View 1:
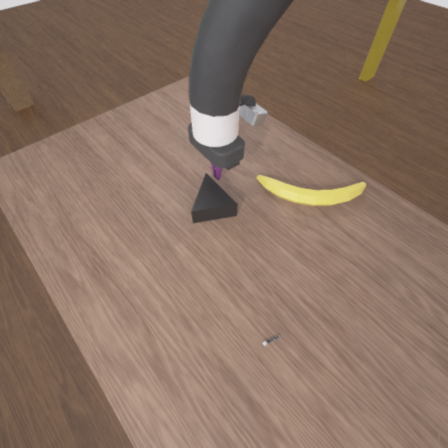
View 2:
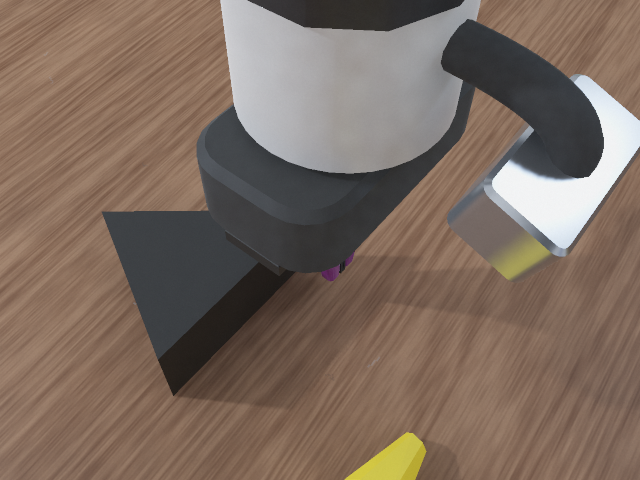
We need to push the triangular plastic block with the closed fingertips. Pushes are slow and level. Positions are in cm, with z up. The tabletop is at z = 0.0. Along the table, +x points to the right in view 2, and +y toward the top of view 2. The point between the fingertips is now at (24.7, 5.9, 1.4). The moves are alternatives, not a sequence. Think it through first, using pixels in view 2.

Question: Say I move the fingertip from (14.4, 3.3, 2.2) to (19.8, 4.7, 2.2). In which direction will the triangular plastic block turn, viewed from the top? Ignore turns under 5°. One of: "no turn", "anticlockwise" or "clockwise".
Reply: Center of mass: (198, 277)
Path: (81, 310) to (220, 281)
Looking along the push, its line passes 0.8 cm right of the center of mass.
Pushing on the right turns it counterclockwise.
Answer: anticlockwise

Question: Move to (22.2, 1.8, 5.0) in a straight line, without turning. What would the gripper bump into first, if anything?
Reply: Path of the gripper's tip: (337, 267) to (269, 308)
Height above the table: 1.4 cm to 5.0 cm
Nothing is in the way.
Answer: Nothing

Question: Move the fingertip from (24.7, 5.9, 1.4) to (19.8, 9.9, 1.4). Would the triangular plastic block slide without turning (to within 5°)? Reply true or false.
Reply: Center of mass: (198, 277)
Path: (337, 267) to (230, 197)
Looking along the push, its line passes 4.2 cm right of the center of mass.
Pushing on the right turns it counterclockwise.
Answer: false

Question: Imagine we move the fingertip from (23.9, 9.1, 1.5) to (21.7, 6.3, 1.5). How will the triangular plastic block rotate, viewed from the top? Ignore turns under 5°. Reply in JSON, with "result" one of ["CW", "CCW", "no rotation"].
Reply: Center of mass: (198, 277)
Path: (319, 208) to (266, 259)
Looking along the push, its line passes 1.6 cm left of the center of mass.
Pushing on the left turns it clockwise.
Answer: {"result": "CW"}
